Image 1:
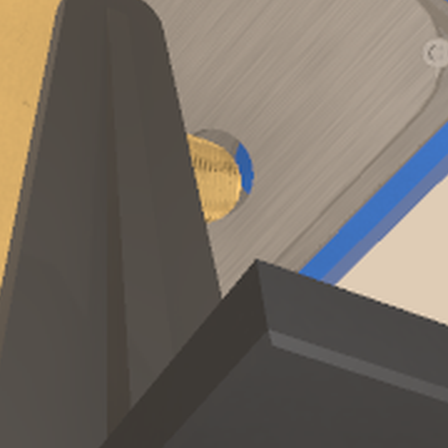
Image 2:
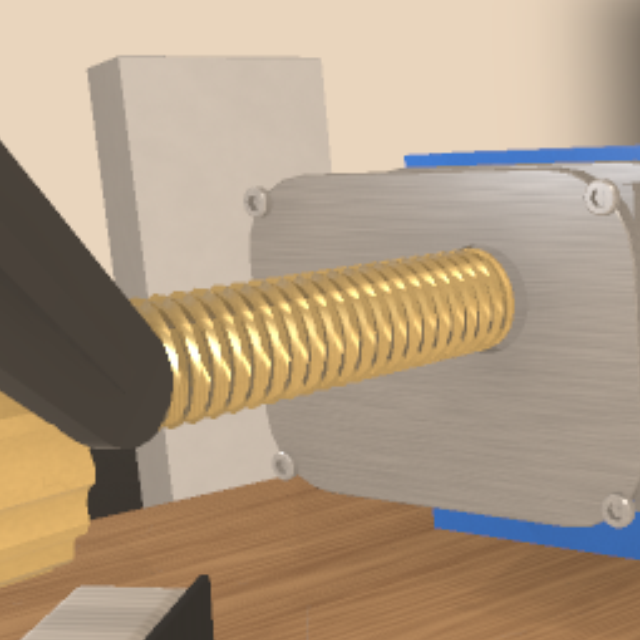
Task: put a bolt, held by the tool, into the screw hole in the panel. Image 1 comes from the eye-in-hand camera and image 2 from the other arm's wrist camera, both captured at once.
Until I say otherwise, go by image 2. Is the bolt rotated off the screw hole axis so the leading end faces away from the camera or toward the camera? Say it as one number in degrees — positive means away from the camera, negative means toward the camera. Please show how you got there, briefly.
If it were straight, the bolt would be seen about 37° from end-on
It's seen about 48° from end-on
Its back end leans 48 - 37 = 11° away from the camera, so its leading end points toward the camera
Answer: -11
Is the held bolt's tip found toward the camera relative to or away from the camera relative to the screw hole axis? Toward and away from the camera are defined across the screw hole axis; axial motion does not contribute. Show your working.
Image 2: leading end at [480, 297], screw hole at [481, 299]
Image 1: leading end at [202, 183], screw hole at [211, 173]
Let g be the gap along the axis, d the offset away from image 2's camera, and s the offset downward in image 2
s ≈ -0.3 mm
In image 2 it looks 0.0 mm out along the axis: 0.6 g + 0.8 d = 0.0
In image 1 it looks 2.5 mm out along the axis: 0.44 g - 0.57 d + 0.7 s = 2.5
Solving: g = 3.1 mm, d = -2.3 mm
Answer: Toward
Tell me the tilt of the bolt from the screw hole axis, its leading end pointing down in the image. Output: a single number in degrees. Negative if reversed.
3
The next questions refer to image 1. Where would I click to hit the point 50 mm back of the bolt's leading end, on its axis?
[122, 164]
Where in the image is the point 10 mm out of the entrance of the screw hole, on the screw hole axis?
[192, 176]
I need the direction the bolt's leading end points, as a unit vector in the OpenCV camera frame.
[0.43, 0.14, 0.89]
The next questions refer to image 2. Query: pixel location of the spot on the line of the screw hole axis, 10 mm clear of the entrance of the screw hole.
[450, 307]
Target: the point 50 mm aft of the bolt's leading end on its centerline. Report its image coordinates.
[241, 345]
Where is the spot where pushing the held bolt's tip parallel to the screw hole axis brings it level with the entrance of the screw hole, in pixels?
[490, 295]
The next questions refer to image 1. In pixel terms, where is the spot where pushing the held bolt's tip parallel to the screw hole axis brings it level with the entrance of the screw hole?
[208, 182]
